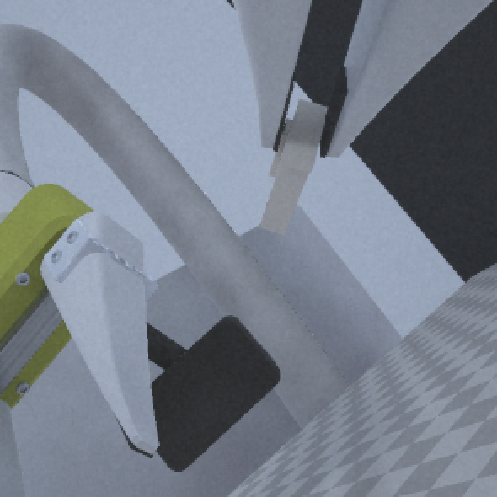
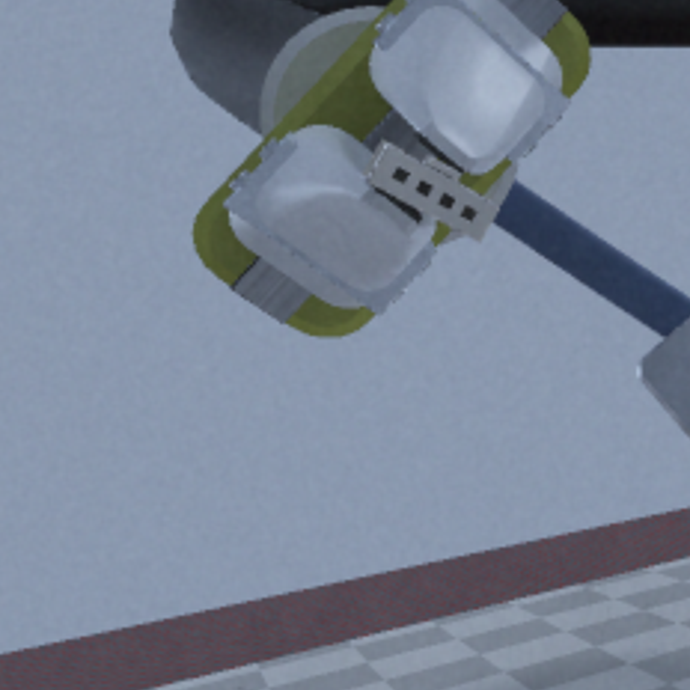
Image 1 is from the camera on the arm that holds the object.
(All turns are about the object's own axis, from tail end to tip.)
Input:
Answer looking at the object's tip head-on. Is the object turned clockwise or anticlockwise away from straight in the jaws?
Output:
Anticlockwise
